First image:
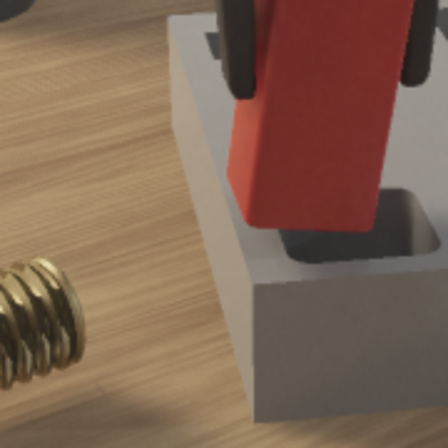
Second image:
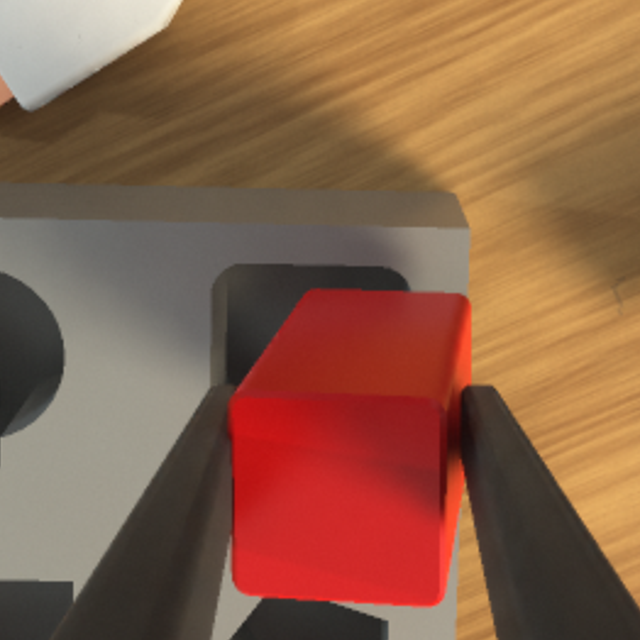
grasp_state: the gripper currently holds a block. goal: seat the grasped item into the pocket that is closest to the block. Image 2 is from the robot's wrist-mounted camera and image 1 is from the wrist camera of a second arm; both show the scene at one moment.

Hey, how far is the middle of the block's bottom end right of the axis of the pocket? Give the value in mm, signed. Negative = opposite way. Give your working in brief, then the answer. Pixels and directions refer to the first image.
Tip at (297,203), pocket at (353,223)
Gap along the axis ≈ 4.9 mm
Pushed straight in, it lands at (297,229)
Its miss has a component of 56.1 px left
Scale that way ≈ 5.85 px/mm
Offset = 56.1 / 5.85 = 9.6 mm
Final answer: -9.6

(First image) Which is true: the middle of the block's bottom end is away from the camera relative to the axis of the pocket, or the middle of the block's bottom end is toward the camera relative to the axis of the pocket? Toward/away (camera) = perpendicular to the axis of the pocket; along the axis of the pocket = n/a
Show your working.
The first image: tip at (297,203), pocket at (353,223)
The second image: tip at (386,372), pocket at (310,362)
Let g be the gap along the axis, d the offset away from the first image's camera, and s the offset to the right in the first image
s ≈ -9.6 mm
In the first image it looks 3.2 mm out along the axis: 0.89 g + 0.45 d + 0.01 s = 3.2
In the second image it looks 0.3 mm out along the axis: 0.29 g + 0.95 d - 0.12 s = 0.3
Solving: g = 4.9 mm, d = -2.4 mm
Final answer: Toward

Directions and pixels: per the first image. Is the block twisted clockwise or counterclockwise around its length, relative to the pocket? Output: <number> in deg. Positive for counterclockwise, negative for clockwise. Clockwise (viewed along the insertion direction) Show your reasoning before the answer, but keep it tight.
Across its tip, its midline runs from (237,200) to (355,206)
Matched to the pocket, that would run from (237,200) to (356,206)
So it's rolled about 2° counterclockwise
Final answer: 2
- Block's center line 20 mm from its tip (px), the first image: (314,91)
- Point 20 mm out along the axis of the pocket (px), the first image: (356,114)
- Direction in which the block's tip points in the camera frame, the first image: [-0.14, 0.84, 0.52]
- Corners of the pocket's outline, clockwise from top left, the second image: (211,262), (413,267), (407,460), (209,455)
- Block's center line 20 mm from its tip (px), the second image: (366,424)
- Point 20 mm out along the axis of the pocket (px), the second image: (305,412)
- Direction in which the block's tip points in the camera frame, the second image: [0.16, -0.15, 0.98]
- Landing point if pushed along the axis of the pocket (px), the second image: (385,361)

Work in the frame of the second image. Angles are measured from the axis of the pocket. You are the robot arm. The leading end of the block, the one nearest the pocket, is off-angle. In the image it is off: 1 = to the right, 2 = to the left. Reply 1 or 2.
1

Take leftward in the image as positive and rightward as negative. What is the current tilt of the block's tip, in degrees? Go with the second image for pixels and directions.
-8°
